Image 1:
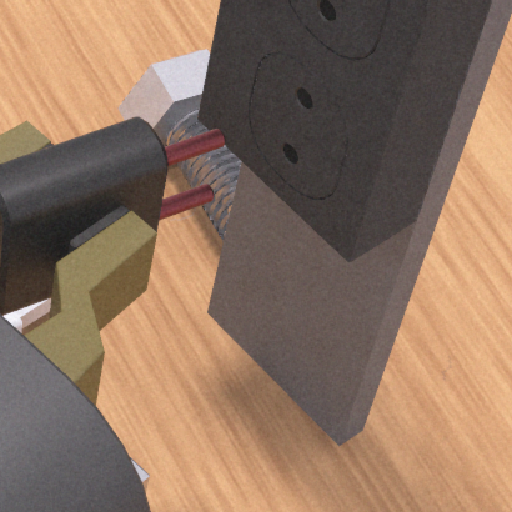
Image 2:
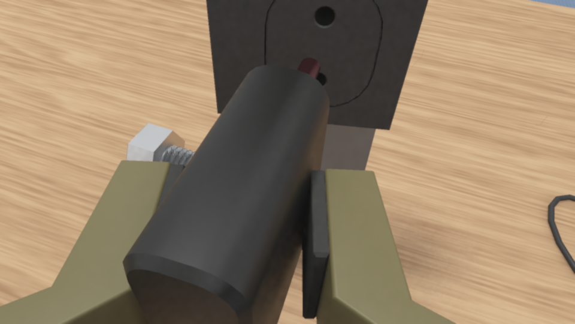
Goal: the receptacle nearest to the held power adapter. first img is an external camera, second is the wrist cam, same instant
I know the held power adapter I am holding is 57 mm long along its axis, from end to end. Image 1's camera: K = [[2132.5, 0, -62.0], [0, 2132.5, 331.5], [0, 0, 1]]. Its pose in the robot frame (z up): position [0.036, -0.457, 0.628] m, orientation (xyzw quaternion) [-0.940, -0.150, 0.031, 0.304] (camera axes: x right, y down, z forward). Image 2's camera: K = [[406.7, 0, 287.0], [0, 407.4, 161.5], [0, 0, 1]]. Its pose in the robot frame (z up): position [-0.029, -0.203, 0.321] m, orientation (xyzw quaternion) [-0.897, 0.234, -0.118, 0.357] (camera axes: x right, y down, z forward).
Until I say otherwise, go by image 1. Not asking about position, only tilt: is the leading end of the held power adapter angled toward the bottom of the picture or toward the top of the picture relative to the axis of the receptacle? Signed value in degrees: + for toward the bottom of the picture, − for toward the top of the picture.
10
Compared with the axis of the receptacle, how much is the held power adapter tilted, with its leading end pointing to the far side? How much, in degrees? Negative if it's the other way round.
-6
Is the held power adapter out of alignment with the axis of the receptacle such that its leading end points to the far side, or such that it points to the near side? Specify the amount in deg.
6 deg to the near side
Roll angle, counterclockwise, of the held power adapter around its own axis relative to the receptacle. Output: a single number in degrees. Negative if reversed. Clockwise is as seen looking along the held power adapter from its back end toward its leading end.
0
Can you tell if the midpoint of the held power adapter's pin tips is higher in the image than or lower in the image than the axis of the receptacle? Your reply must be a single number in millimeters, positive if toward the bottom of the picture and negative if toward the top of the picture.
-1.9
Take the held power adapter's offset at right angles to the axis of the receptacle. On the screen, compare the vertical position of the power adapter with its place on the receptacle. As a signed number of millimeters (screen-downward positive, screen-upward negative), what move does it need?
+1.9 mm
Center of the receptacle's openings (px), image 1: (296, 127)
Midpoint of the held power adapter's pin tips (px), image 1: (215, 164)
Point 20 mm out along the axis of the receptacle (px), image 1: (230, 166)
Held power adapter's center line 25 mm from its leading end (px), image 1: (116, 200)
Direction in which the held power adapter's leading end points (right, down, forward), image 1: [0.91, -0.33, 0.26]
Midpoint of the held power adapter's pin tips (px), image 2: (307, 101)
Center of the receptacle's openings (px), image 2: (320, 51)
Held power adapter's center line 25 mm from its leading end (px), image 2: (272, 179)
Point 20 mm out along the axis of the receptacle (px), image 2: (317, 96)
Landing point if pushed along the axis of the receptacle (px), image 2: (312, 49)
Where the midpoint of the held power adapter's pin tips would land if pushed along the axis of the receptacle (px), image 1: (290, 121)
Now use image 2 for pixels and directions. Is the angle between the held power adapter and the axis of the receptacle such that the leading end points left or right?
Right
